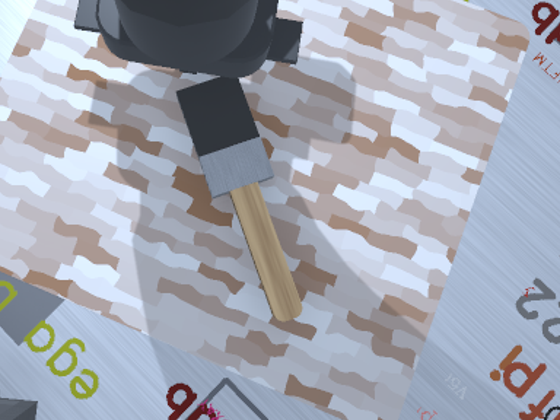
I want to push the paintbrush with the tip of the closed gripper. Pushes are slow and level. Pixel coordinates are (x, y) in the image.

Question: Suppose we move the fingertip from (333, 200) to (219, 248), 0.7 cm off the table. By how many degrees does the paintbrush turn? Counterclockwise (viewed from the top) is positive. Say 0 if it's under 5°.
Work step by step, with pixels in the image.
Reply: In the image, it goes mostly left.
The center of mass is at (240, 179).
The push's line passes below the center of mass.
Pushing left, below the center of mass, turns it clockwise.
Answer: -32
